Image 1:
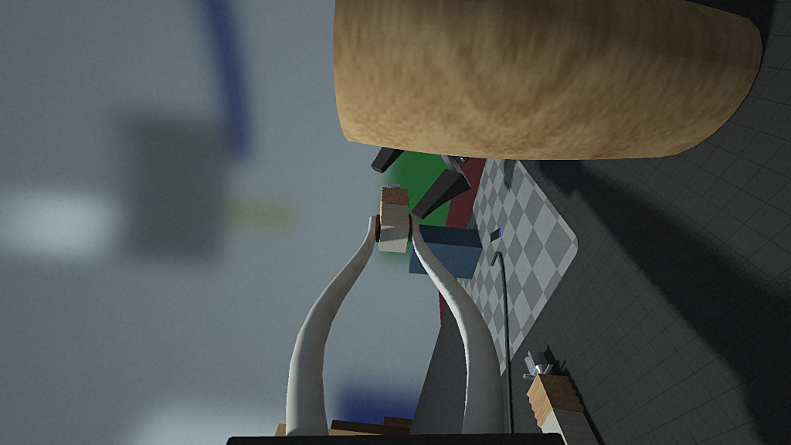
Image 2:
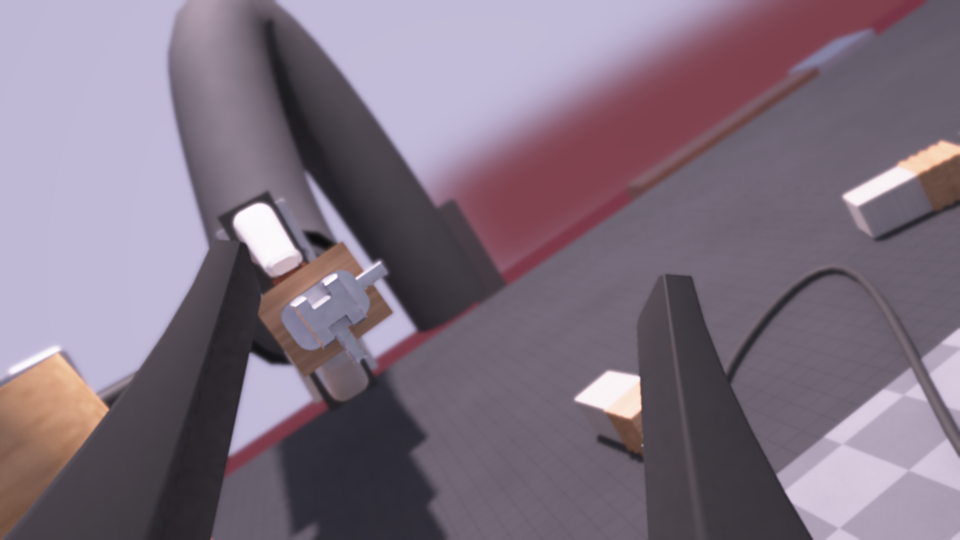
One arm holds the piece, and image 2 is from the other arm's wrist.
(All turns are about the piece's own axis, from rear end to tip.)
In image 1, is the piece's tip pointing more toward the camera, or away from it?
away

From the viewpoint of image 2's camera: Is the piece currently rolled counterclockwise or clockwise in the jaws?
counterclockwise

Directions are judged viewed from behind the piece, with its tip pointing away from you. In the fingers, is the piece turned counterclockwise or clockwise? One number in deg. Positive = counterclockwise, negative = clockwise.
-6.0
